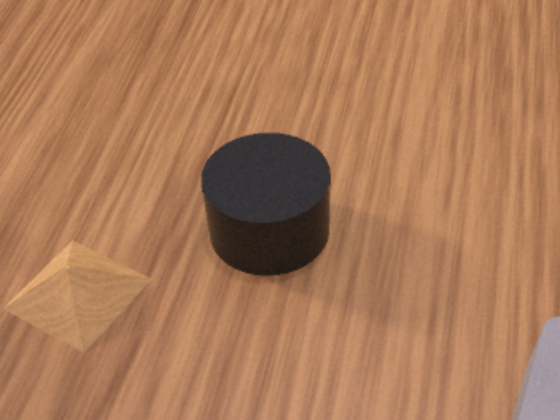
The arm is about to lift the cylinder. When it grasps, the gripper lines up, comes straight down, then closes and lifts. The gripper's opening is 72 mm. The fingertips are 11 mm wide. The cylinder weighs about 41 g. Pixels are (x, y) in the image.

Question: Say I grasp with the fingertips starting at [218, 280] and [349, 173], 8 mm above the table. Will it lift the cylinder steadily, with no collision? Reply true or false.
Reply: true
